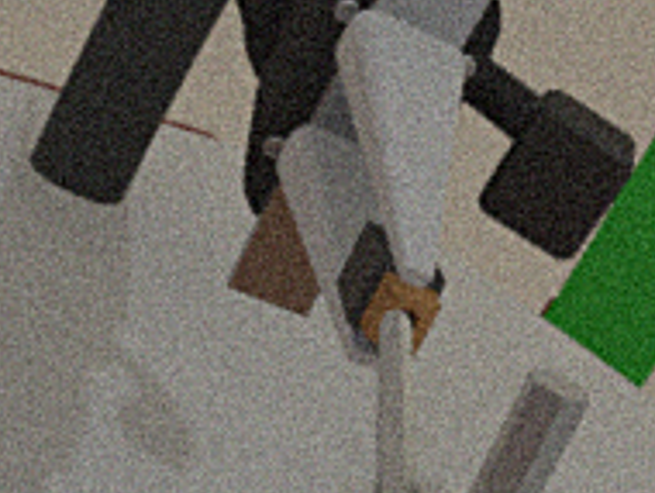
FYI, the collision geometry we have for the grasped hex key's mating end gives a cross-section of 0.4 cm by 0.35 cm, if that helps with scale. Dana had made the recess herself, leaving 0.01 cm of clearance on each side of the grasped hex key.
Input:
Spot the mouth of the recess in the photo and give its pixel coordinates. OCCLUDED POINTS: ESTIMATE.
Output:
(404, 323)
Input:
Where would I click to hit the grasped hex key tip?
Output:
(395, 323)
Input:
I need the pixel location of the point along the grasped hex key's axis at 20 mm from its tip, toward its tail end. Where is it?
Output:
(395, 386)
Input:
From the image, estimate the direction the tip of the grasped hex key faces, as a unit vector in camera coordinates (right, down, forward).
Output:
[-0.02, -0.35, 0.94]
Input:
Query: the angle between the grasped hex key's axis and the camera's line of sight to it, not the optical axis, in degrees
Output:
21
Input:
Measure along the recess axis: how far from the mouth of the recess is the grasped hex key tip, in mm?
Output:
10.2 mm
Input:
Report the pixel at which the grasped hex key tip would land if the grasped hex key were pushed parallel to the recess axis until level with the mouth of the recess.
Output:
(384, 291)
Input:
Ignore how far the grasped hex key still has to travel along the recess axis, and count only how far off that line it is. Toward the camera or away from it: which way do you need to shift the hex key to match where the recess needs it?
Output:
Away
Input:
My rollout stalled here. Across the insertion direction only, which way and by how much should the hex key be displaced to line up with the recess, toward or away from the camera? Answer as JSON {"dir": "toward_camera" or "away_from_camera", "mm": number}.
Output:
{"dir": "away_from_camera", "mm": 5.7}
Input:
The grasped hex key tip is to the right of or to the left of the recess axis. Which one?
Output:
left
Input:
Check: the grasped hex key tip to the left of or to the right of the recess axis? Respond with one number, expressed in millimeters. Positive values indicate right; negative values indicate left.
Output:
-1.1
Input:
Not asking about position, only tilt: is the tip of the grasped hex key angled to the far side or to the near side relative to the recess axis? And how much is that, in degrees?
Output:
7° to the far side
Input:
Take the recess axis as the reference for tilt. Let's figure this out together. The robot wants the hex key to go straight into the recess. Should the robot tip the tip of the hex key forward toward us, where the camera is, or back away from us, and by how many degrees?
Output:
Forward toward us, 7 degrees.
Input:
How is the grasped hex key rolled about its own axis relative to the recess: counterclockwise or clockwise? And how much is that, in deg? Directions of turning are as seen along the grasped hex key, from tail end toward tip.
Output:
Unclear from this view: somewhere between 1° clockwise and 31° counterclockwise. I'd look again from closer, or from another side.
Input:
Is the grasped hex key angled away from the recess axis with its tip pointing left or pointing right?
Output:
right
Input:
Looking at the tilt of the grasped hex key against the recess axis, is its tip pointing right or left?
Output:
right
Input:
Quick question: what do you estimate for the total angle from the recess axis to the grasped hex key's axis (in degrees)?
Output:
10
